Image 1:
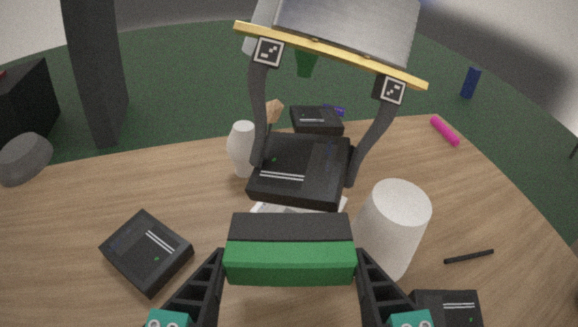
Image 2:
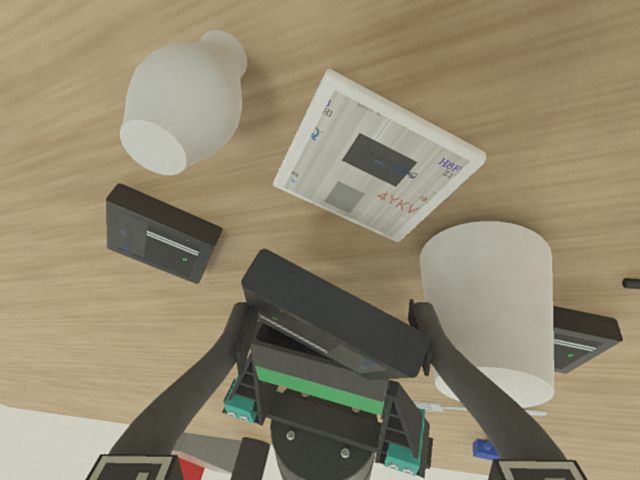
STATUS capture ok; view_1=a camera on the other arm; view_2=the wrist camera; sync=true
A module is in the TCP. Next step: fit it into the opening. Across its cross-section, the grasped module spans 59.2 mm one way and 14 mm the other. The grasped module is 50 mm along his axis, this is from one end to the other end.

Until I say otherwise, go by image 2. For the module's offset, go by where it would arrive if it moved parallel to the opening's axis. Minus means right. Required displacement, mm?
-1.9 mm

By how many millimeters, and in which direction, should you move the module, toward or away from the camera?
4.5 mm away from the camera

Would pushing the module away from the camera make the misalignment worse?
No

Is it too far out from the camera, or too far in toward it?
Too far in toward the camera, 4.5 mm.

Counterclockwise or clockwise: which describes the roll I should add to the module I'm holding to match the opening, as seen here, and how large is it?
Counterclockwise, 9°.

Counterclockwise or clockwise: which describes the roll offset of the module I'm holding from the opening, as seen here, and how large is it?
Clockwise, 9°.

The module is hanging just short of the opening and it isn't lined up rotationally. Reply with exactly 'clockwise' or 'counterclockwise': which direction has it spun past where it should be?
clockwise

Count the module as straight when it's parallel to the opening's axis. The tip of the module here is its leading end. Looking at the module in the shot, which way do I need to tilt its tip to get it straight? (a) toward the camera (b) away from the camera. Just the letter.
a

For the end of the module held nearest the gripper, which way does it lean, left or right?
right

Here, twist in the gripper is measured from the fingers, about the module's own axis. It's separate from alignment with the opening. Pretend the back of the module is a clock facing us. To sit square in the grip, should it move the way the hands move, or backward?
It should move backward, 27°.
